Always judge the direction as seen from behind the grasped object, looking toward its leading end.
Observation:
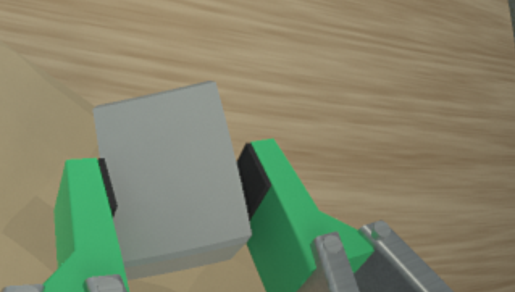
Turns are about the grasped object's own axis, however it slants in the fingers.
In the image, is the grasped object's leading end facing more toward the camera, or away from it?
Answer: away

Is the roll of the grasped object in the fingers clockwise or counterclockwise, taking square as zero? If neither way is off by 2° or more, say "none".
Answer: counterclockwise
